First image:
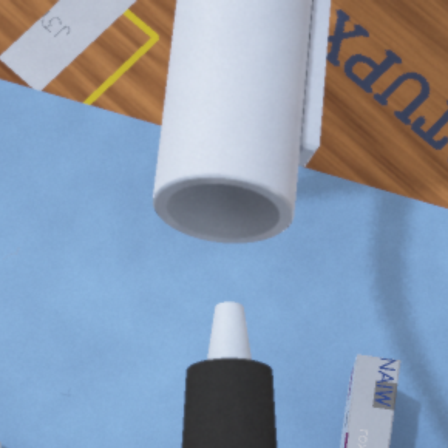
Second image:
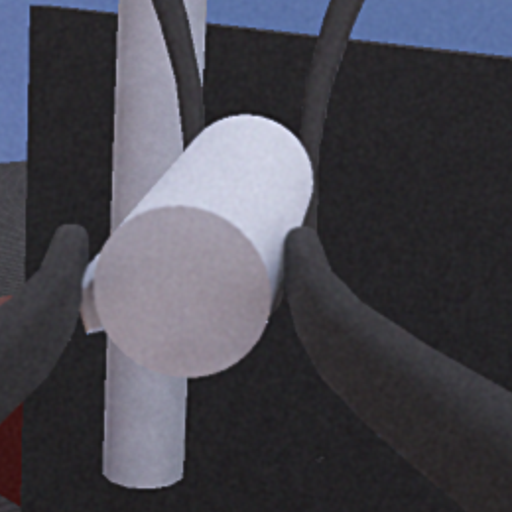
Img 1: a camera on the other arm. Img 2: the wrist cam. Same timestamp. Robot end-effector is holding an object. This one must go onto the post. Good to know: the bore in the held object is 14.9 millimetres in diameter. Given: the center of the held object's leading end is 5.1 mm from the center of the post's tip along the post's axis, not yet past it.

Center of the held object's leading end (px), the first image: (223, 212)
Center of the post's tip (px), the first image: (229, 307)
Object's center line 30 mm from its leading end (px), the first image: (243, 14)
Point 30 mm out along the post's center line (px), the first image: (229, 126)
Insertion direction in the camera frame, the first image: [0.00, 0.97, -0.23]
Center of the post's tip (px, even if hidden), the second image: (240, 306)
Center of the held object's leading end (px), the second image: (247, 179)
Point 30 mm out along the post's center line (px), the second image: (229, 379)
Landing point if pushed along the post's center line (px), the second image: (248, 172)
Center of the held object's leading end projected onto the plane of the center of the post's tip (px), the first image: (223, 248)

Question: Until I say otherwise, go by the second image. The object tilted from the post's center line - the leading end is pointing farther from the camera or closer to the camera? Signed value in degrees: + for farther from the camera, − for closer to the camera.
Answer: -1

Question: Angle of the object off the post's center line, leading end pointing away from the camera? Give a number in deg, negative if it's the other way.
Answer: -1

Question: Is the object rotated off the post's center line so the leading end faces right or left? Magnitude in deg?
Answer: Right, 5°

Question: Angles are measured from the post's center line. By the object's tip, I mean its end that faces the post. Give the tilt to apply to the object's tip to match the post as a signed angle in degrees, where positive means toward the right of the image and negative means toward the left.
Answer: -5°

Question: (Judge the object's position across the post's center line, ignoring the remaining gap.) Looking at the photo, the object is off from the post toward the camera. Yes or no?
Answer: Yes

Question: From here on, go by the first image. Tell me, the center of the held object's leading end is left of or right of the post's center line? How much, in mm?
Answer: Left, 0.9 mm

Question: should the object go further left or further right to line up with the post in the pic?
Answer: further right

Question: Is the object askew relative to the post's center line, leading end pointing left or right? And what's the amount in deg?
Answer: Left, 5°

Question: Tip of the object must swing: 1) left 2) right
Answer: 2
